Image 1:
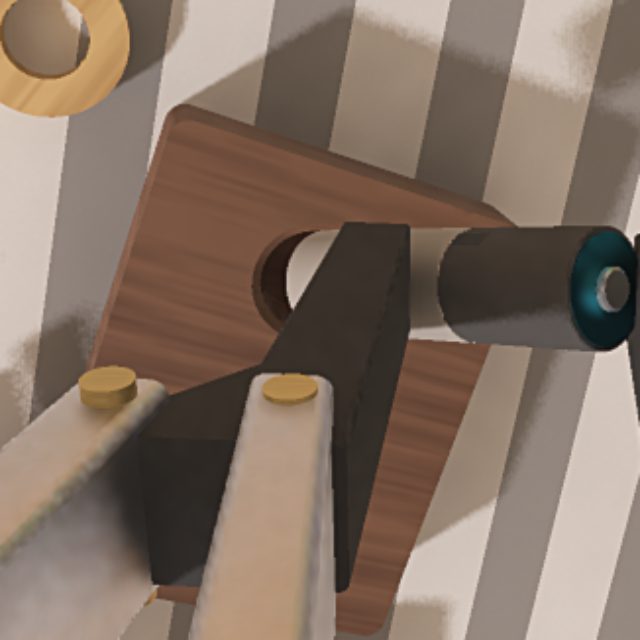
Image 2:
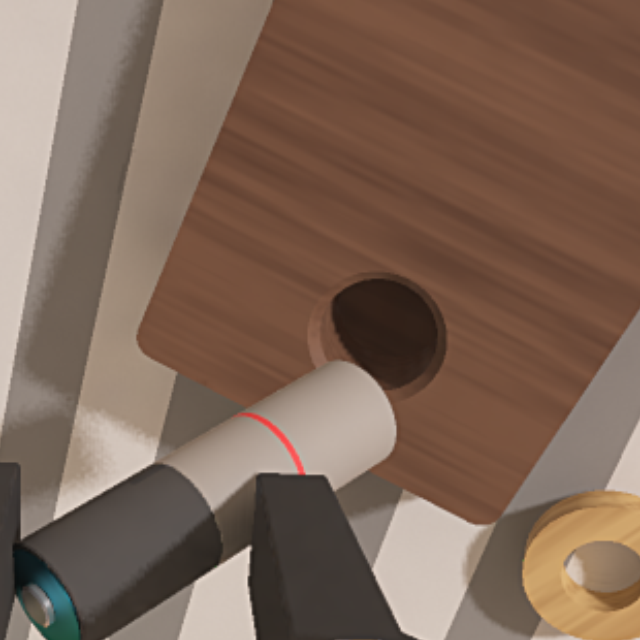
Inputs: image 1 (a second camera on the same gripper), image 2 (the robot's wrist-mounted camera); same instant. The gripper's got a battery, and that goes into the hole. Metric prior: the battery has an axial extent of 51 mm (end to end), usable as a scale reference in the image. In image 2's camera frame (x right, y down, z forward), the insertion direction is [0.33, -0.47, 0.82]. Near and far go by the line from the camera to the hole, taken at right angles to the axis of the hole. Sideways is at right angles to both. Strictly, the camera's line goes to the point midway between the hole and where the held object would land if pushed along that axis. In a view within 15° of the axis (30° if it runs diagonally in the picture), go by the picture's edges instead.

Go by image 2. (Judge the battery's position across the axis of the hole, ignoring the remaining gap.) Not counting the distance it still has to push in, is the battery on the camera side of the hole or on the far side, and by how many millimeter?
On the far side, 4.3 mm.

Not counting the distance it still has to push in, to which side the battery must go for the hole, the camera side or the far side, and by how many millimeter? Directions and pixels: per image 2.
To the camera side, 4.3 mm.

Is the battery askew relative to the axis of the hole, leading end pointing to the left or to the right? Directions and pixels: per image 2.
Right

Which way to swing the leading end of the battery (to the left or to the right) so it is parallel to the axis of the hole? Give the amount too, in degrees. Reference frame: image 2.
26° left

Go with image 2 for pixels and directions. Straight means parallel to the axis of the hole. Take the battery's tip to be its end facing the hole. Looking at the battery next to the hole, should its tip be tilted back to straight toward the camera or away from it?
Its tip should be tilted back away from the camera.

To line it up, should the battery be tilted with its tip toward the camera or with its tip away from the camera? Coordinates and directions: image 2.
Tilt it 22° with its tip away from the camera.
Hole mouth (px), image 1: (314, 283)
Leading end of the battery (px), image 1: (326, 281)
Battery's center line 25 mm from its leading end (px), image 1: (451, 284)
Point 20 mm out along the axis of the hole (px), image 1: (334, 324)
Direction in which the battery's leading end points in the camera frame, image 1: [-0.73, -0.02, 0.68]
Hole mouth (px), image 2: (376, 339)
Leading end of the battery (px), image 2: (354, 411)
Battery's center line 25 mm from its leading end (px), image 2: (210, 499)
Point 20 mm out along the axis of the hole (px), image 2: (348, 395)
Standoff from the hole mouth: 14.2 mm
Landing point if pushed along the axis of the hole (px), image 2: (373, 371)
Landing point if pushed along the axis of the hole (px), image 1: (312, 255)
